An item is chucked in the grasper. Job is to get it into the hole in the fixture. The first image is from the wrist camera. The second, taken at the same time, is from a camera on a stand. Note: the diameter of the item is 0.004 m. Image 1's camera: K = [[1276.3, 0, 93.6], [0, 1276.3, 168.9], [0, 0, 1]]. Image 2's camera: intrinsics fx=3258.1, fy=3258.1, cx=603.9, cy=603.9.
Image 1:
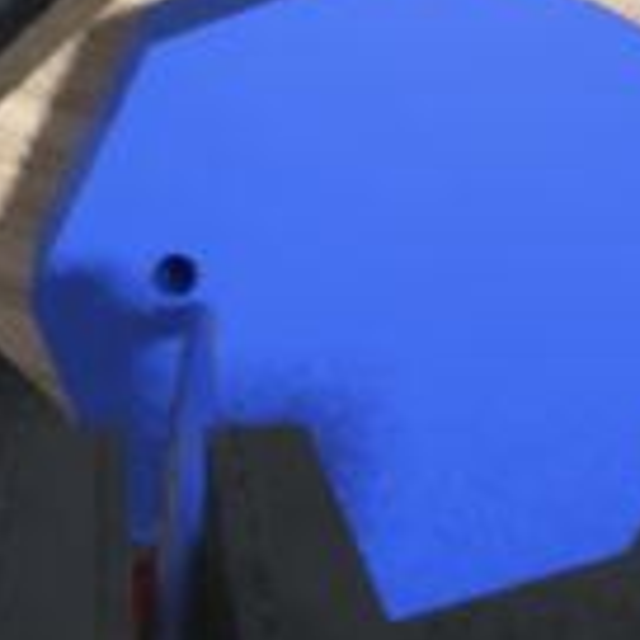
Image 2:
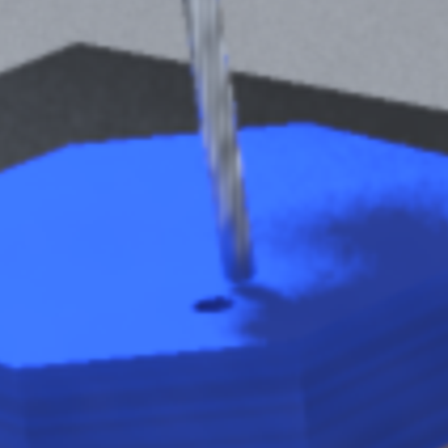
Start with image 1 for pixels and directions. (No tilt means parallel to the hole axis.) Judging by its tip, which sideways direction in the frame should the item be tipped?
Left
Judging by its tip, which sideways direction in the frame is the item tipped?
Right
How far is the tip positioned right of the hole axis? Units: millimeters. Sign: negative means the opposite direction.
+2.1
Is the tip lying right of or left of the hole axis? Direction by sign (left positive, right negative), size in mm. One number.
-2.1
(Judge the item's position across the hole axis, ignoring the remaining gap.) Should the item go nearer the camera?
Yes
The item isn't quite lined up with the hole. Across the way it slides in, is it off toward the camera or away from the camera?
away
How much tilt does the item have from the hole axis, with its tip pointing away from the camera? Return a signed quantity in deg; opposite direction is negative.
+3.9
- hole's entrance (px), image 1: (175, 275)
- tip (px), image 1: (203, 322)
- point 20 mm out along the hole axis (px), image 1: (187, 361)
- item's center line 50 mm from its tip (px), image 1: (175, 597)
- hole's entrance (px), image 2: (214, 305)
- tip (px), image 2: (239, 274)
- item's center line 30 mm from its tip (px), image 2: (206, 36)
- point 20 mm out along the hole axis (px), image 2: (190, 139)
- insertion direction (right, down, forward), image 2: [0.08, 0.89, 0.46]
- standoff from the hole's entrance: 1.7 mm
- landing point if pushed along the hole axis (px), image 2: (241, 287)
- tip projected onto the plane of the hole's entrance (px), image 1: (201, 315)
